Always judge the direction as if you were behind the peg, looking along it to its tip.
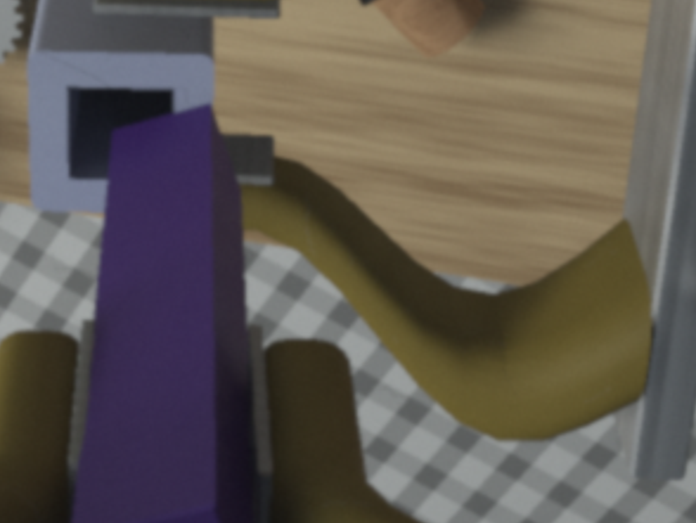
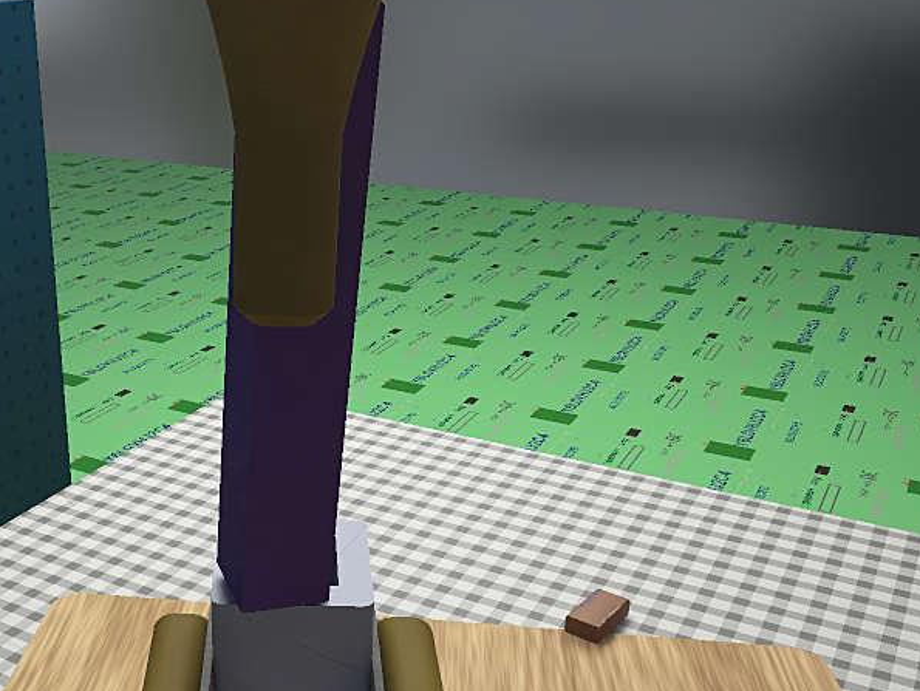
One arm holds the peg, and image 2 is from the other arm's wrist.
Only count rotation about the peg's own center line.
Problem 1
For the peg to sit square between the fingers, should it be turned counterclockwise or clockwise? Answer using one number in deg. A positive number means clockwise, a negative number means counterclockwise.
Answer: 19
